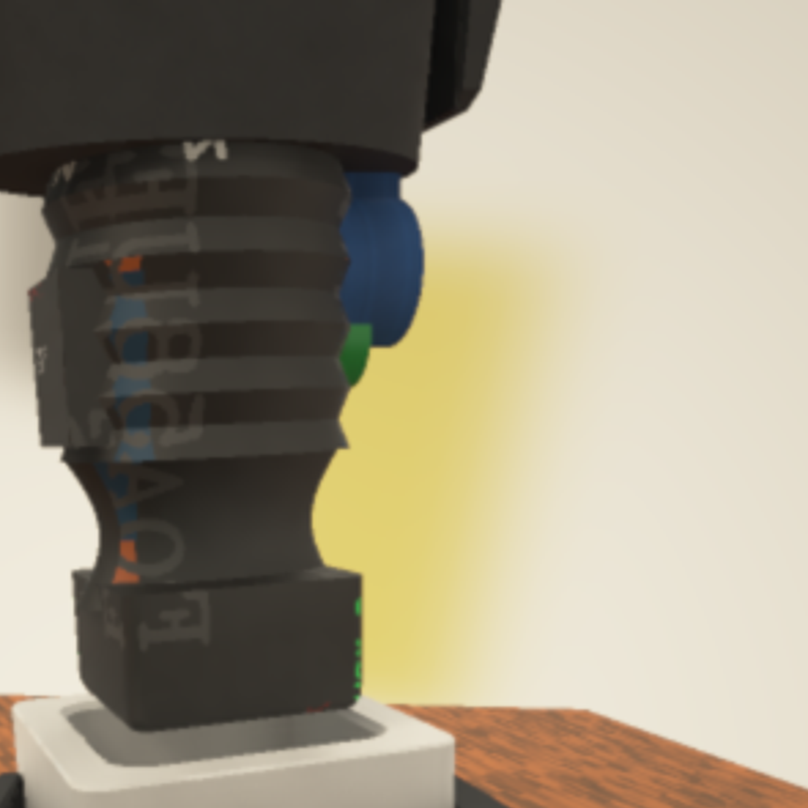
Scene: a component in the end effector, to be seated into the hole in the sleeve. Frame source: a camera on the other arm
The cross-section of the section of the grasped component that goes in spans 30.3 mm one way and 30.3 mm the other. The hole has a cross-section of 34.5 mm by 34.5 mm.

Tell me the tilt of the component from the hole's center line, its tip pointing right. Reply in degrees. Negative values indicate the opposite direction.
0
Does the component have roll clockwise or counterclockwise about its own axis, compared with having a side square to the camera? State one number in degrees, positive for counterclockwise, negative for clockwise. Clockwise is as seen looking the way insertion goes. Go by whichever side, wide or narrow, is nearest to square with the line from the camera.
18
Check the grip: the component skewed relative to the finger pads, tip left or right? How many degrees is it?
0°
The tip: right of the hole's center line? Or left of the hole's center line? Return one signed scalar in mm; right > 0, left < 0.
0.0
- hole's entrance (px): (213, 718)
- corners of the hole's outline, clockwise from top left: (60, 705), (285, 680), (392, 733), (120, 768)
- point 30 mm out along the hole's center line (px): (205, 483)
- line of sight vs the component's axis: 77°
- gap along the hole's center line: 3.1 mm
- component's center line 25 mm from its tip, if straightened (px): (206, 499)
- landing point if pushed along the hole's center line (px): (213, 718)
